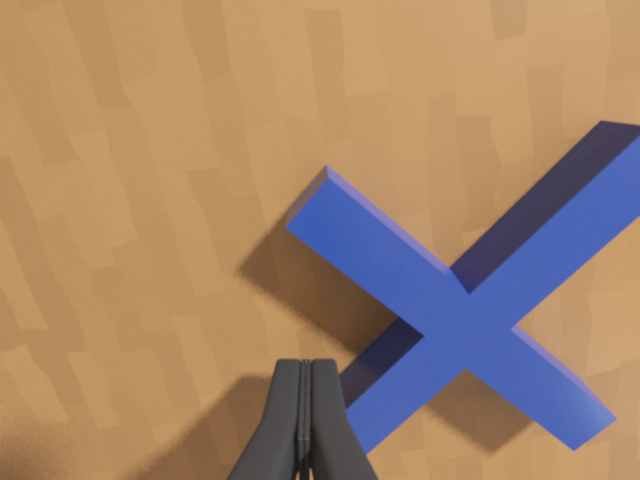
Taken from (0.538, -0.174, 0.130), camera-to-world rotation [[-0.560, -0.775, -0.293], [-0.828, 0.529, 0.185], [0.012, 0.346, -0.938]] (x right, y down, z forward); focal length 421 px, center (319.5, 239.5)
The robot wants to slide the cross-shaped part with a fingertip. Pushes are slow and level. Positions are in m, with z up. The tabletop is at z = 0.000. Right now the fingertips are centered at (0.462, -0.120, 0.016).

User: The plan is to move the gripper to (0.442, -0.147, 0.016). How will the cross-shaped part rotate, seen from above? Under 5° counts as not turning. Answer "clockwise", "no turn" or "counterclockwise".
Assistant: counterclockwise
